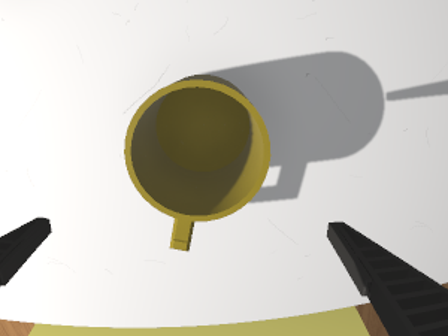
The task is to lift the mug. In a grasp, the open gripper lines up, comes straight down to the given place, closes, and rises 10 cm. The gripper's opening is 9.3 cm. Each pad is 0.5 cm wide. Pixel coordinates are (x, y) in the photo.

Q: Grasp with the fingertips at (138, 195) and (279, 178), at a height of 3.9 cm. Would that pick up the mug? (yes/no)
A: yes
